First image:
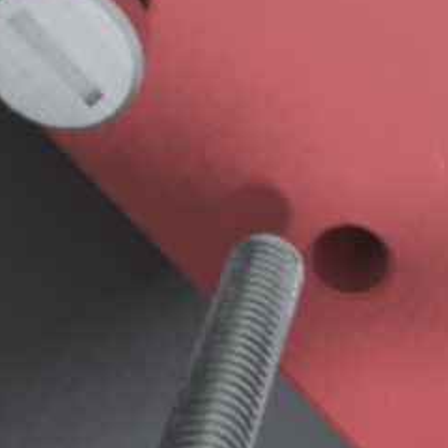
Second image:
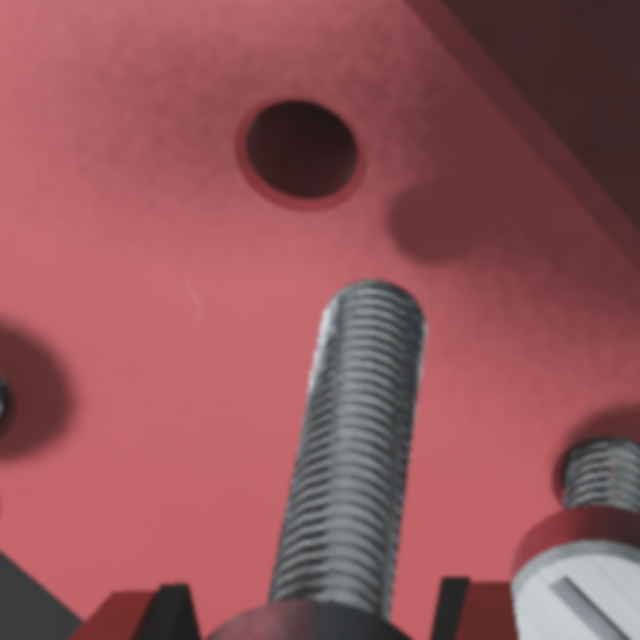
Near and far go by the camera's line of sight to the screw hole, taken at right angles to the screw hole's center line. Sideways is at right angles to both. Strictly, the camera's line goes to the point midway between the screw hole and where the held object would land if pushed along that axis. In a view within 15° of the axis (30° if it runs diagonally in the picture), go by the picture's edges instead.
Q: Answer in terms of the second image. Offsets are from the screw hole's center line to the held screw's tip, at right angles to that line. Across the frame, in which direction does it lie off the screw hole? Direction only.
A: right

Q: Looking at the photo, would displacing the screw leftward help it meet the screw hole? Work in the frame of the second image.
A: Yes

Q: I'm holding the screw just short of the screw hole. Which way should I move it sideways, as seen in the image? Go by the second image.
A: Left.

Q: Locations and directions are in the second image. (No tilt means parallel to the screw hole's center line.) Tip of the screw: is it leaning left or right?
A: Left.

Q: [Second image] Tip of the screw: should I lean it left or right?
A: Right.

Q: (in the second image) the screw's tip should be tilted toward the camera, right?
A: yes

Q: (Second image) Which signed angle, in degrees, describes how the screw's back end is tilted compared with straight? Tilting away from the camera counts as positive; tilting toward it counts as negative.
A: -2°

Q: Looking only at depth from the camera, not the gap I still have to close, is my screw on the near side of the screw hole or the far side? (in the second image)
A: It's on the far side.
